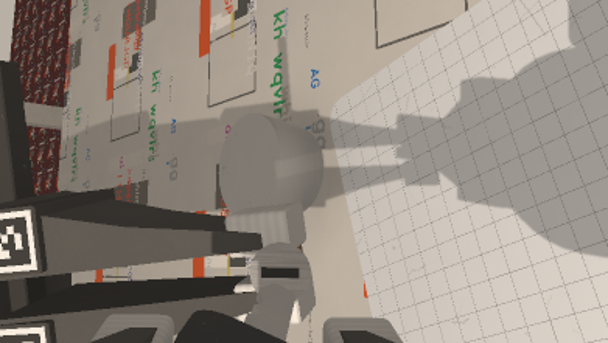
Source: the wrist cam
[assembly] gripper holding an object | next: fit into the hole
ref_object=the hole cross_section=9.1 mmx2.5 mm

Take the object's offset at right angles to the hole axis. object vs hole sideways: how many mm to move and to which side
0.6 mm, right

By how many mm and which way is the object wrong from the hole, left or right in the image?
0.6 mm left

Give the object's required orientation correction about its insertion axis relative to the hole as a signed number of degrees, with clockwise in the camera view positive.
-21.6°

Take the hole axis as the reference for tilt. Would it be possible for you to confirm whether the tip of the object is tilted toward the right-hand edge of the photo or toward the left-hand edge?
It is tilted toward the right-hand edge.

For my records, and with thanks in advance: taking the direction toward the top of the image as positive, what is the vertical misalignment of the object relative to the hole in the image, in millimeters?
-1.9 mm
